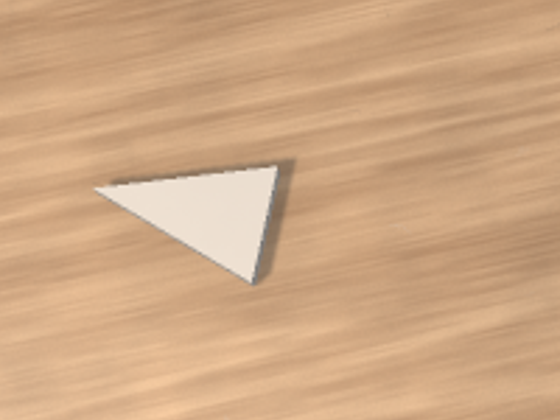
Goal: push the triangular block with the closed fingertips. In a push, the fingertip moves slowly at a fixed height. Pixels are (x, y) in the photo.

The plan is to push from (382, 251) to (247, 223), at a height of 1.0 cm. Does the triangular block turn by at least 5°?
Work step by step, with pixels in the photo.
In the photo, it goes mostly left.
The center of mass is at (209, 215).
The push's line passes through the center of mass.
Pushing left, through the center of mass, slides it with almost no turn.
Answer: No
